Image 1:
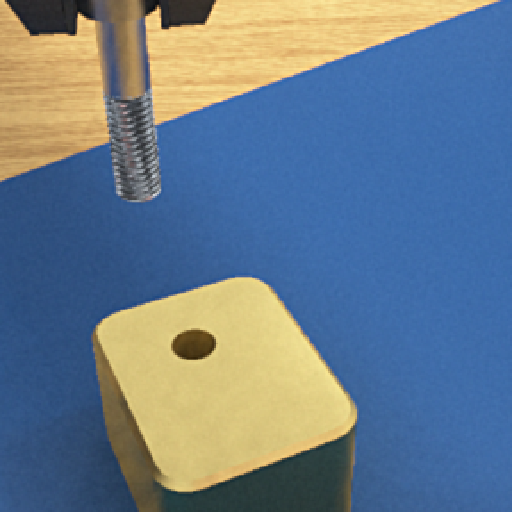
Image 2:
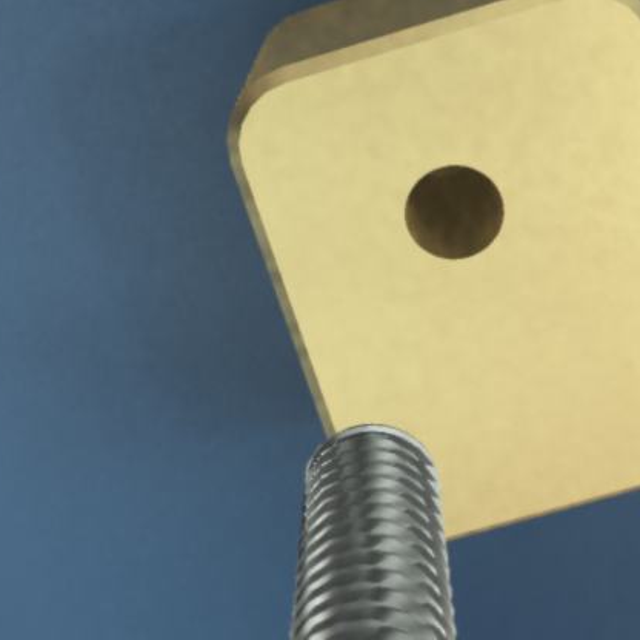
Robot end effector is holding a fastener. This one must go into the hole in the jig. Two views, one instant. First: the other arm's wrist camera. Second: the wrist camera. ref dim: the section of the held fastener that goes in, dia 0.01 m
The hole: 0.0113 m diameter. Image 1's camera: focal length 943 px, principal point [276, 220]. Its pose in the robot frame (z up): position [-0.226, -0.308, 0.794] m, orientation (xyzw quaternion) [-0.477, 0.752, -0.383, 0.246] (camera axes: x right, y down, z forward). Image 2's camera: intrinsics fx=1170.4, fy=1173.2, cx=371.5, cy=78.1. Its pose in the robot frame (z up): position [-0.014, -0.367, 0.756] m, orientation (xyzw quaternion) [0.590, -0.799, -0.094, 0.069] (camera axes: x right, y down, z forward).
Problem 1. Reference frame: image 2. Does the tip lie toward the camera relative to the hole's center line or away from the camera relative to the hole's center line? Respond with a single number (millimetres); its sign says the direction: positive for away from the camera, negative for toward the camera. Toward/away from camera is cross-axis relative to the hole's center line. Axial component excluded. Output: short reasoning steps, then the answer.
Image 2: tip at [372, 481], hole at [454, 212]
Image 1: tip at [138, 190], hole at [193, 344]
Let g be the gap along the axis, d the offset away from image 2's camera, and s the offset to the right in image 2
s ≈ -9.5 mm
In image 2 it looks 17.8 mm out along the axis: 0.35 g + 0.93 d + 0.1 s = 17.8
In image 1 it looks 34.1 mm out along the axis: 0.73 g - 0.68 d + 0.08 s = 34.1
Solving: g = 49.3 mm, d = 1.6 mm
So: 1.6
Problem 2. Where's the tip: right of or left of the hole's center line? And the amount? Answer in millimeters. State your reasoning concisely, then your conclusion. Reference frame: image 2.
Tip at [372, 481], hole at [454, 212]
Gap along the axis ≈ 49.3 mm
Pushed straight in, it lands at [372, 234]
Its miss has a component of 83.9 px left
Scale that way ≈ 8.83 px/mm
Offset = 83.9 / 8.83 = 9.5 mm
So: left, 9.5 mm
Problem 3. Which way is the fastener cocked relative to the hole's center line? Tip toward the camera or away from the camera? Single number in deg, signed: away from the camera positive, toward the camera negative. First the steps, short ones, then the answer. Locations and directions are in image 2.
If it were straight, the fastener would be seen about 32° from end-on
It's seen about 33° from end-on
Its back end leans 33 - 32 = 1° away from the camera, so its tip points toward the camera
So: -1
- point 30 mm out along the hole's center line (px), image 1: [186, 249]
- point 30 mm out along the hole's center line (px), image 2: [477, 330]
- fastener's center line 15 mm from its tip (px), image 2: [372, 625]
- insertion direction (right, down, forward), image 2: [0.00, -0.23, 0.97]
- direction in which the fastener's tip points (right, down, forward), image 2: [0.00, -0.24, 0.97]
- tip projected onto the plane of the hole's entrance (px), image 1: [157, 355]
